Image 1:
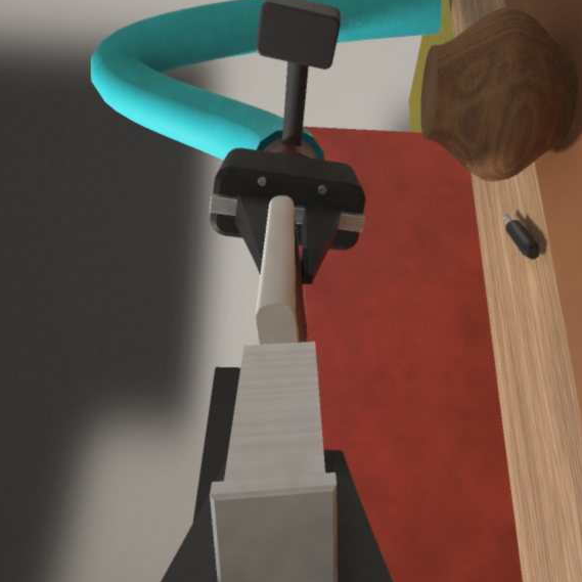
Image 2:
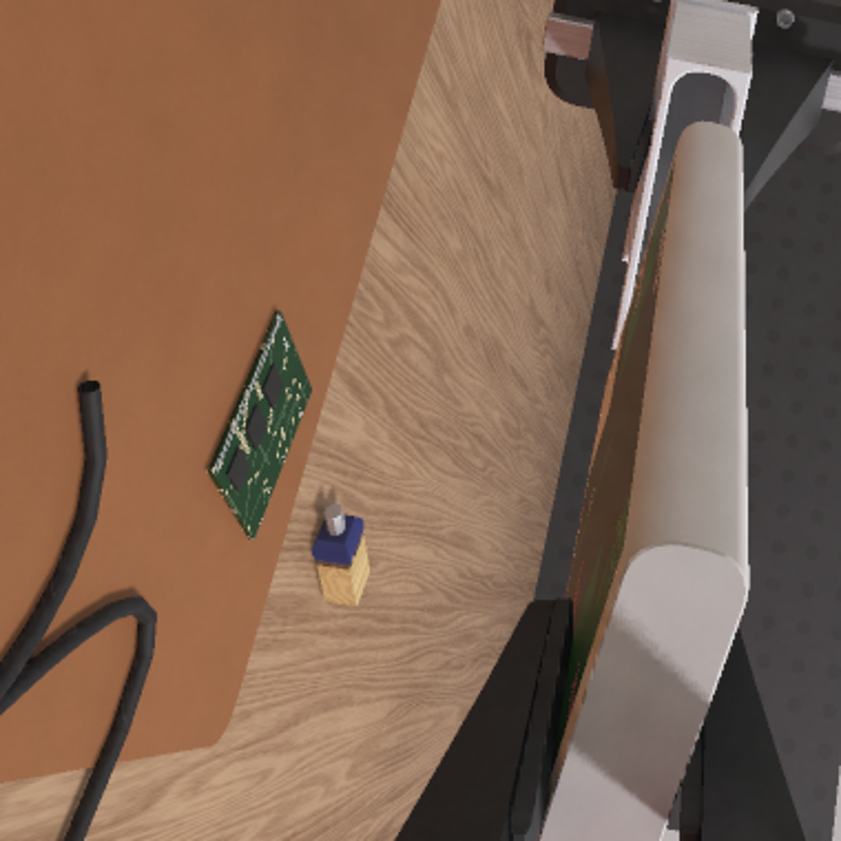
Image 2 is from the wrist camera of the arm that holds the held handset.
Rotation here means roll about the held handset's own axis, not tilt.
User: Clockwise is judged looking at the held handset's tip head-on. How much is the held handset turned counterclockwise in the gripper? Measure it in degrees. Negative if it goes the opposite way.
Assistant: 15
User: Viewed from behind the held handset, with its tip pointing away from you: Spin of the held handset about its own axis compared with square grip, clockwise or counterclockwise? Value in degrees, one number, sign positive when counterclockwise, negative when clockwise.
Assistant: -15
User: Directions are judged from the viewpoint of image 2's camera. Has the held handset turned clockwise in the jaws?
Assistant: Yes
